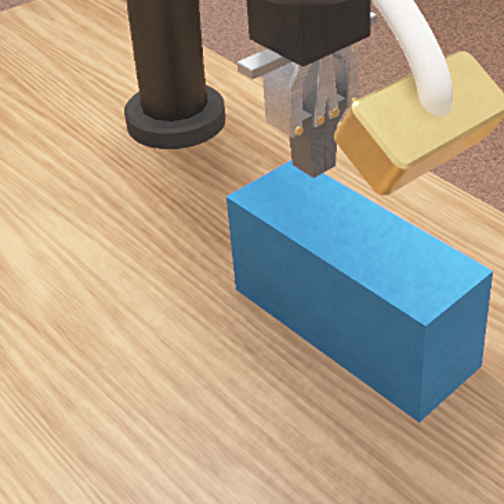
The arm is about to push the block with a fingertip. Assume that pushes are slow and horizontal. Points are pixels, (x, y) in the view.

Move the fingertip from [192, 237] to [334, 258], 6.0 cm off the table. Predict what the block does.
It slides, and turns clockwise by about 20° (seen from above).
